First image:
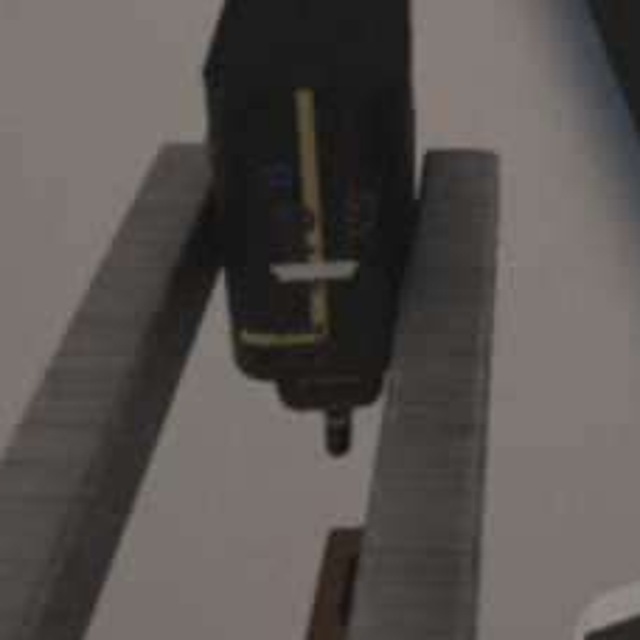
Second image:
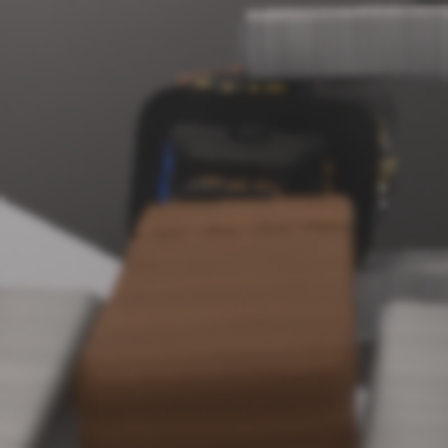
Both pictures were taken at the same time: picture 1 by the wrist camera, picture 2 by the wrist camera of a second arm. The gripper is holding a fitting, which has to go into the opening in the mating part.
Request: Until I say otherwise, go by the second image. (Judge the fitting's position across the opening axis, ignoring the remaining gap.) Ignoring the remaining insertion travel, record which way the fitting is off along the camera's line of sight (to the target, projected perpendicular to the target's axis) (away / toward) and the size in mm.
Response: Away, 1.1 mm
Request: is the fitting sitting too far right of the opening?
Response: no
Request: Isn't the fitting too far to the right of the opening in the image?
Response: No
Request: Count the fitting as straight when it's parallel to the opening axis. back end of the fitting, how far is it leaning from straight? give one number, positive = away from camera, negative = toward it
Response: +5°
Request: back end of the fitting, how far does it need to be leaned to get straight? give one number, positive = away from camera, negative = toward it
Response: -5°
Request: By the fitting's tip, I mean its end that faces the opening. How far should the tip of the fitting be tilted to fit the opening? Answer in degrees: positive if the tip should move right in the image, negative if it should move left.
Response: +6°
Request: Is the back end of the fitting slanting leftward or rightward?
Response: It slants rightward.
